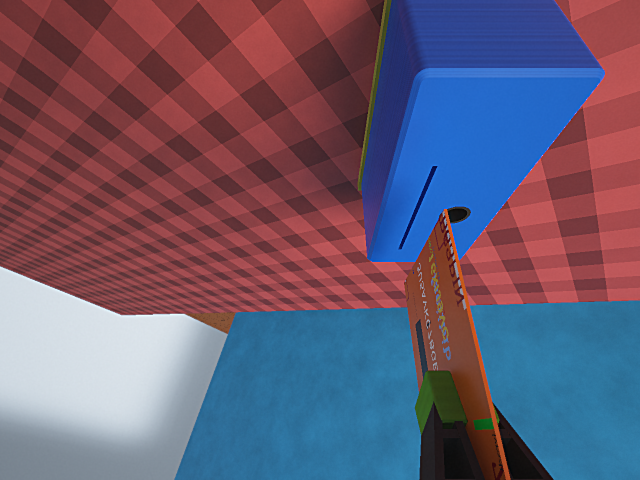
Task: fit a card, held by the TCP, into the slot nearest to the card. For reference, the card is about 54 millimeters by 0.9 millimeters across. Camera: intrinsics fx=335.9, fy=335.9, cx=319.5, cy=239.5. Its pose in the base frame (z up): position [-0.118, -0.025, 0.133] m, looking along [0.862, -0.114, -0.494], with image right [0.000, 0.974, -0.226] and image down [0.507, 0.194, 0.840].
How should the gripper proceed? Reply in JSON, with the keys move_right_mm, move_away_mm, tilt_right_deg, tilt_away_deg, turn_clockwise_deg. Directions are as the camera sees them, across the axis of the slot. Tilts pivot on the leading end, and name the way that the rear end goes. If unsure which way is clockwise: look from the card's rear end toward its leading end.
{"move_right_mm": -0.2, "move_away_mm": -0.2, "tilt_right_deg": 0, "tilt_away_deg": 0, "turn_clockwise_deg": 0}
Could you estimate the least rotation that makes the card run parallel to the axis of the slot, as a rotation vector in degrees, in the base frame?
[0, 0, 0]
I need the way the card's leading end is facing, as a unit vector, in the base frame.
[0.00, -0.23, -0.97]
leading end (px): (421, 252)
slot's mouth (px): (414, 215)
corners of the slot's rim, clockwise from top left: (431, 167), (436, 167), (401, 248), (398, 248)
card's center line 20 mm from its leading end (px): (430, 305)
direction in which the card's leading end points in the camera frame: [0.00, -0.86, 0.51]
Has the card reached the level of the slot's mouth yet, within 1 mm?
no
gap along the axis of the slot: 16.3 mm
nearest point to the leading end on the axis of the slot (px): (420, 252)
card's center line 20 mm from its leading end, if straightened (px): (430, 305)
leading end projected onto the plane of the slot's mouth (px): (414, 215)
